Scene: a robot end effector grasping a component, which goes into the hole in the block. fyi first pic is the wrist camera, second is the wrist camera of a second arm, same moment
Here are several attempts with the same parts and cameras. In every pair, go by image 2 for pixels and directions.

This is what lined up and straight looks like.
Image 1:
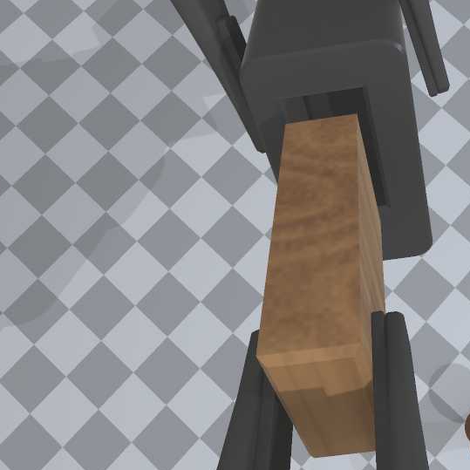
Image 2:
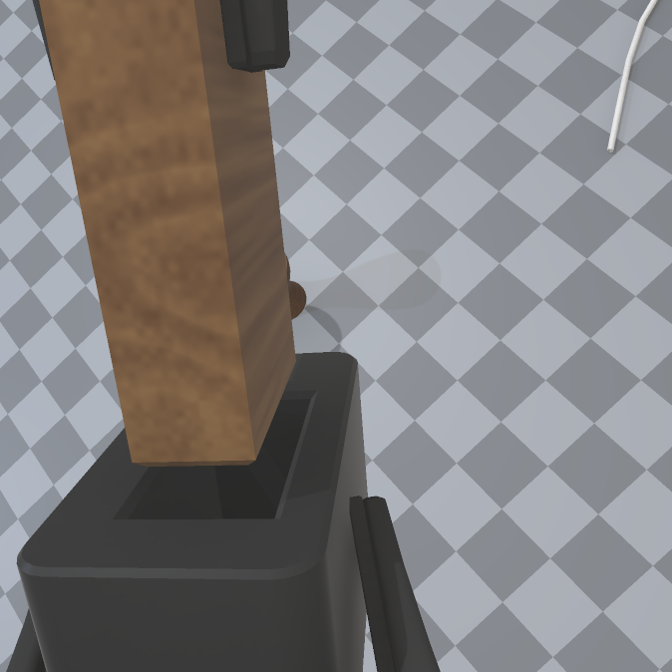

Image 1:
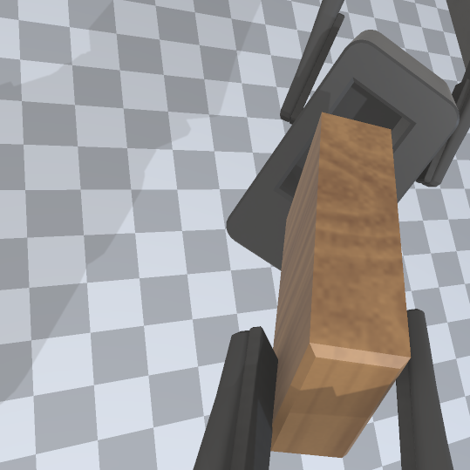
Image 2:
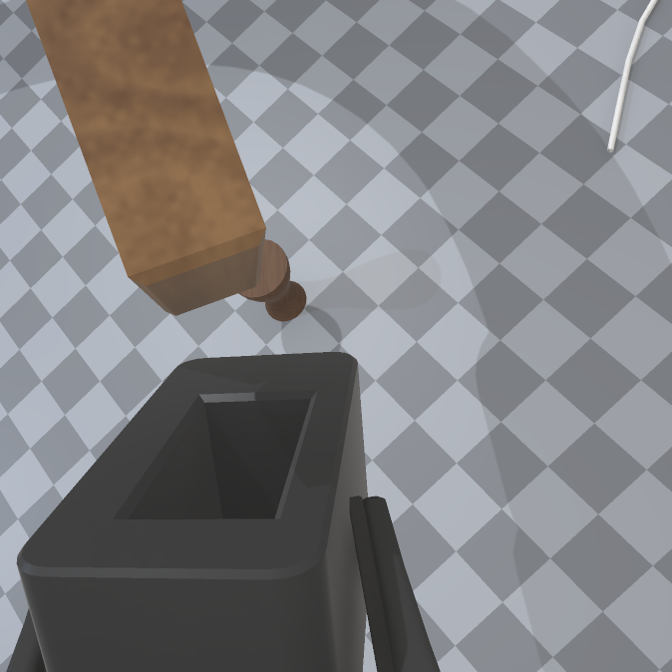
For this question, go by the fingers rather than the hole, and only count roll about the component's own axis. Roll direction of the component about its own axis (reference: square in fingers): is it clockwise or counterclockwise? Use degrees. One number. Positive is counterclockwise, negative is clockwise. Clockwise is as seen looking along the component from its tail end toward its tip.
-27

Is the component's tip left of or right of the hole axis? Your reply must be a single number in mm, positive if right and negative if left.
0.2

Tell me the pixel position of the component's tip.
[210, 286]
